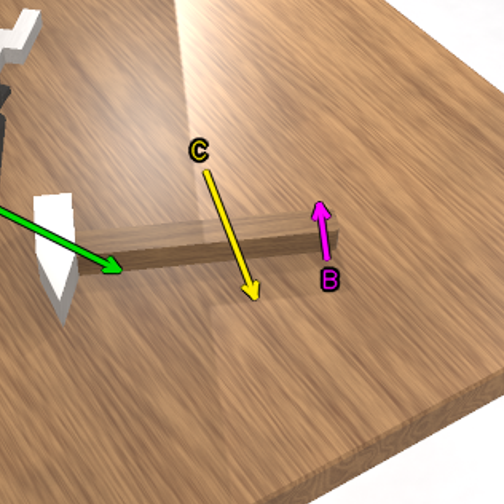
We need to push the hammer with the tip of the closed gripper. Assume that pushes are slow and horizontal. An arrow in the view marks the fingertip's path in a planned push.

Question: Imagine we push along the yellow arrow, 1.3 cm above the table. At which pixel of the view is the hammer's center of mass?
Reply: [73, 247]

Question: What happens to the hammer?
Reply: It slides, and turns clockwise by about 35° (seen from above).
